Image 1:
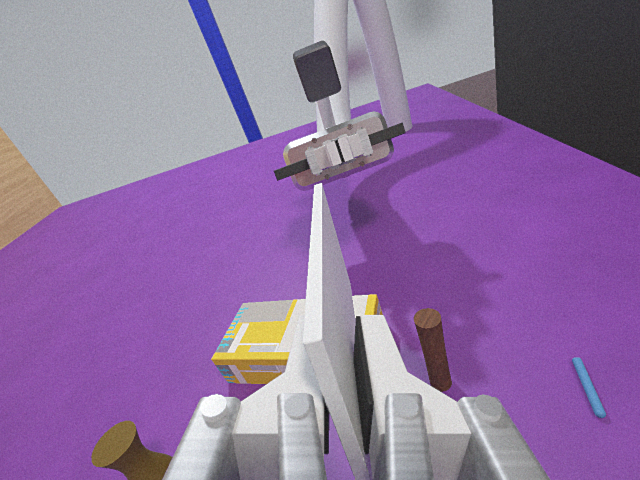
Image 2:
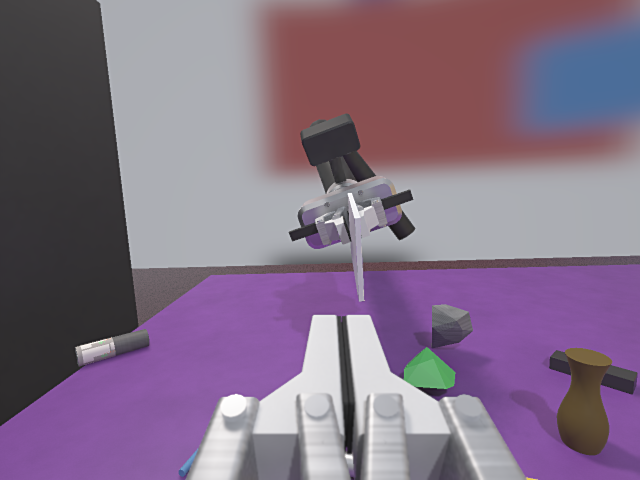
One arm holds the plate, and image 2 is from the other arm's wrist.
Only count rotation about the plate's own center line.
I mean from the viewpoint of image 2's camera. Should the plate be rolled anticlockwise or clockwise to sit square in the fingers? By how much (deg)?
16 degrees anticlockwise

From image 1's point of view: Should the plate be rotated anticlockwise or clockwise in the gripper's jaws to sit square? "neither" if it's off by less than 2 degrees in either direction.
Clockwise

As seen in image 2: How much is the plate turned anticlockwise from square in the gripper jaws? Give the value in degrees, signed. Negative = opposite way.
-16

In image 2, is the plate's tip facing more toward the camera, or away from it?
Toward

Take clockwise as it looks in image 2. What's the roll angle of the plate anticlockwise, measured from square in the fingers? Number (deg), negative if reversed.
-16
